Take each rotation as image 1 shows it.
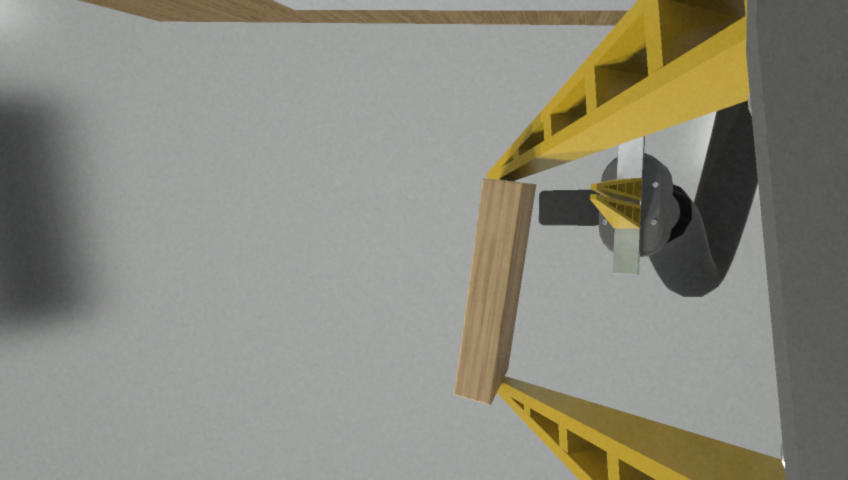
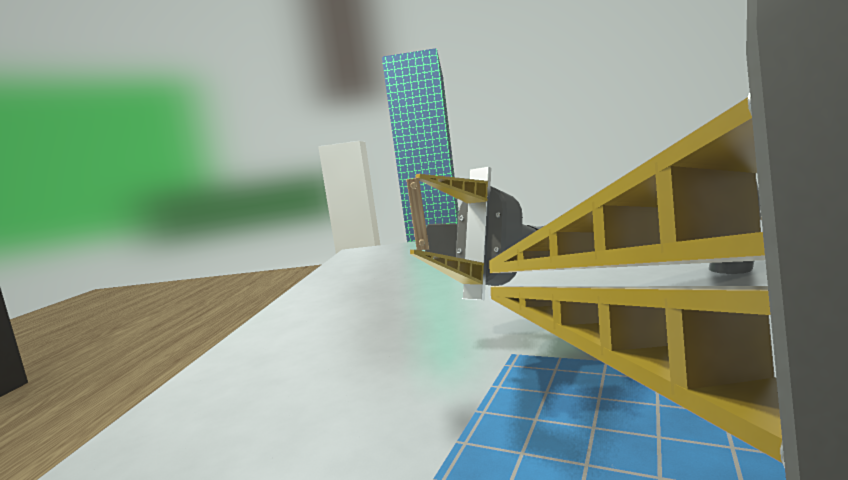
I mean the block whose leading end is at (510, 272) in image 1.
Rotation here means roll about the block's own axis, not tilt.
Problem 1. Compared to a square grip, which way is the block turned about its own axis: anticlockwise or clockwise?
Clockwise

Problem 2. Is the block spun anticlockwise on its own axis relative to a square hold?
No
